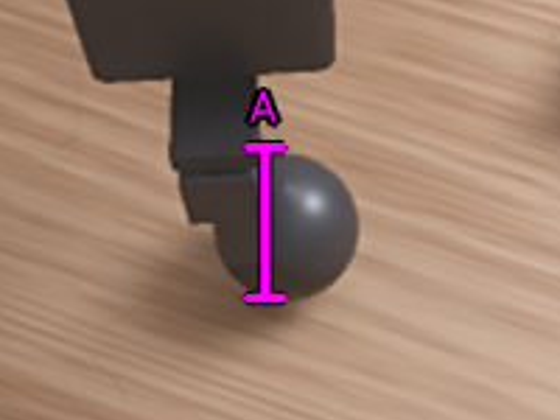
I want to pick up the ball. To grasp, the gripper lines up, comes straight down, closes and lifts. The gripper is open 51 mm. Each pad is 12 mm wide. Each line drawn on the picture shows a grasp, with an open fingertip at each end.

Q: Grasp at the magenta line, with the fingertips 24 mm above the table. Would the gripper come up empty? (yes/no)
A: no
